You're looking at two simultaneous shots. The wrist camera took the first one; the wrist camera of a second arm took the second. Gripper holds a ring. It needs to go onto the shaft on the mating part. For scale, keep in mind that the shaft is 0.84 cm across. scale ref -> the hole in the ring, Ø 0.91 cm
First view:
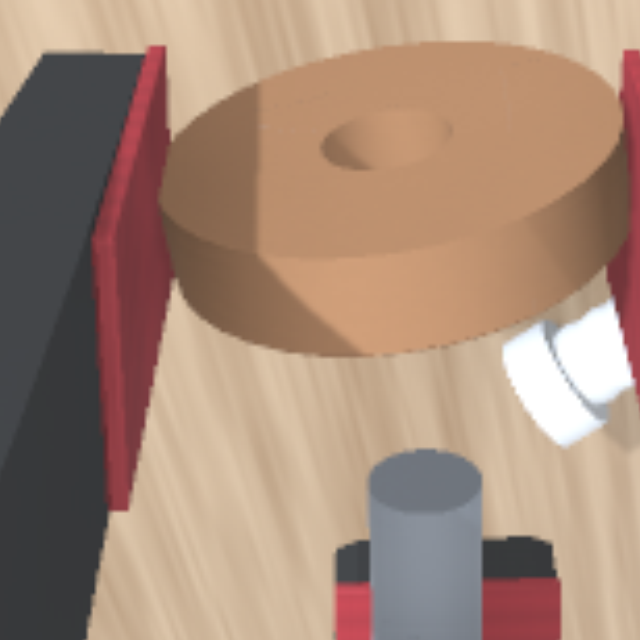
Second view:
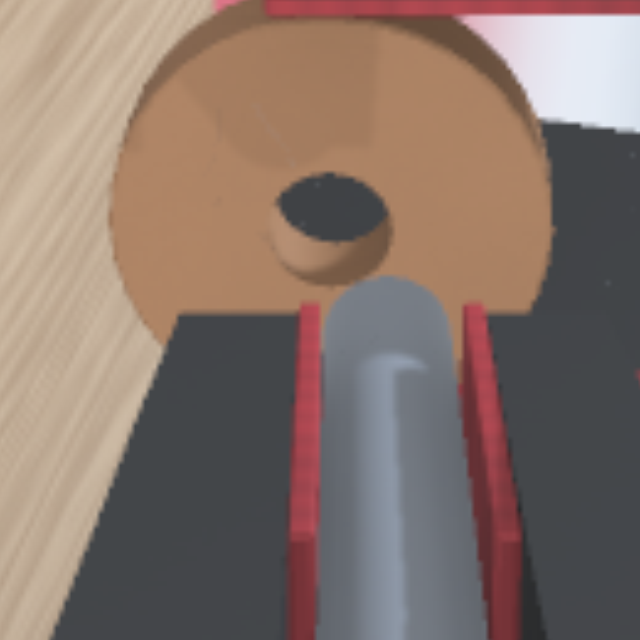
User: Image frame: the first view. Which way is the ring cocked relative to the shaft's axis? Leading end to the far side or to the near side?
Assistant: Far side
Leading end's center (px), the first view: [402, 233]
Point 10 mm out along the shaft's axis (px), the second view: [384, 285]
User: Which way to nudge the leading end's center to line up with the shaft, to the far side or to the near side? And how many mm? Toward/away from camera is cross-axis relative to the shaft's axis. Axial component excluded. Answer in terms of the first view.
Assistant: 3.8 mm to the near side
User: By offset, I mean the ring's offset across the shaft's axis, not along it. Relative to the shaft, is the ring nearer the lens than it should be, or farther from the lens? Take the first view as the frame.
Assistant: Farther
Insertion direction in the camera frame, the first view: [0.03, 0.89, 0.46]
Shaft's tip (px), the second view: [387, 337]
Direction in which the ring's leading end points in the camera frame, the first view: [0.15, 0.86, 0.48]
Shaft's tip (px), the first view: [424, 480]
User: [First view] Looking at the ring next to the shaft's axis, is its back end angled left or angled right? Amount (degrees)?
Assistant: 7° left
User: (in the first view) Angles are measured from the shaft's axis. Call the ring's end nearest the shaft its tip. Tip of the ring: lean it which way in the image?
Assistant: Left
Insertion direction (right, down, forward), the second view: [0.00, 0.42, -0.91]
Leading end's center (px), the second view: [330, 230]
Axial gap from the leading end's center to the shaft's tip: 18.3 mm
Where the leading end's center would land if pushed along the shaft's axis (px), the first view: [407, 452]
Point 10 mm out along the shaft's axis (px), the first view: [422, 362]
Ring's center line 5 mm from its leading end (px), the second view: [332, 201]
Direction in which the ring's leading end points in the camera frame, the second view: [-0.04, 0.53, -0.84]
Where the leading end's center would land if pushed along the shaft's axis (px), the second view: [328, 320]
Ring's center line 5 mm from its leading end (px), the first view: [391, 170]
